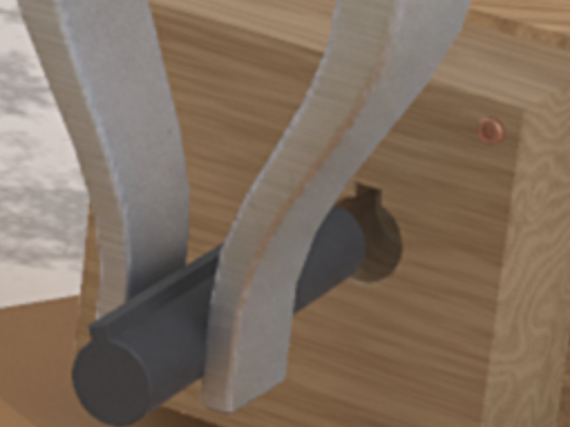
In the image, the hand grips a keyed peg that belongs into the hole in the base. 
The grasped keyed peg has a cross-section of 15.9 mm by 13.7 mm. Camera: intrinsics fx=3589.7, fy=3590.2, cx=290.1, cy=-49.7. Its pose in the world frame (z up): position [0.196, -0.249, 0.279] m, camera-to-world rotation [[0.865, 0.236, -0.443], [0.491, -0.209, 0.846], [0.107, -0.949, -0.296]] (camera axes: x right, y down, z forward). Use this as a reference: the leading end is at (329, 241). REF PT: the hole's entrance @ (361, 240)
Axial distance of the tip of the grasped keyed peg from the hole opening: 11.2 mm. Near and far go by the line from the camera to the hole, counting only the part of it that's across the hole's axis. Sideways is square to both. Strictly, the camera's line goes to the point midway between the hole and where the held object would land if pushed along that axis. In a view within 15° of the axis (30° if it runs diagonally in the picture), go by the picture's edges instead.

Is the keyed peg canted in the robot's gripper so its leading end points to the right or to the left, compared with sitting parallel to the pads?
left
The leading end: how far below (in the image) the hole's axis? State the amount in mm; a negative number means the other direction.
-2.6
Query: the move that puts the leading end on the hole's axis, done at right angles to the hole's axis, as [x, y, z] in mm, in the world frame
[0.5, 0.0, -3.0]
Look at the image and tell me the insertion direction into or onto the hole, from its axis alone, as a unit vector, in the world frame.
[0.00, 1.00, 0.00]
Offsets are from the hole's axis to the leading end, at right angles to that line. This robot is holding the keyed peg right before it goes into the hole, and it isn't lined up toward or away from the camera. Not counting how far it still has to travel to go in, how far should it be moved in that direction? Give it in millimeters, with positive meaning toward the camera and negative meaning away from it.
-1.7 mm
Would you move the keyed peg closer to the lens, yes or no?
No
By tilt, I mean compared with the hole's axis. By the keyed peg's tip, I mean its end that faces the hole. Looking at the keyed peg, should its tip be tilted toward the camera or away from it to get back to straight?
toward
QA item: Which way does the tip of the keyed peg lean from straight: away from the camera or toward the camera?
The tip leans 2° away from the camera.
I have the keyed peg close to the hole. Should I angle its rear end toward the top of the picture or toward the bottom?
Top
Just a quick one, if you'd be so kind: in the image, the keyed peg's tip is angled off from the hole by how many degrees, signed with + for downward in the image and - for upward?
-2°
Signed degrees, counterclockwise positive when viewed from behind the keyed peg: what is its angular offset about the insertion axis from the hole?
+21
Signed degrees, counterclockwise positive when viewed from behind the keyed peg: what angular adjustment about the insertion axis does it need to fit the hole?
-21
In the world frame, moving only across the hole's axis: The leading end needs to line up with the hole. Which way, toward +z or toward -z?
-z
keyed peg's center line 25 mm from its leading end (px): (259, 286)
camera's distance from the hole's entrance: 60.6 cm
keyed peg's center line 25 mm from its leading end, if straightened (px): (253, 285)
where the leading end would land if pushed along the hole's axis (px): (361, 223)
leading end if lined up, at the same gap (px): (329, 259)
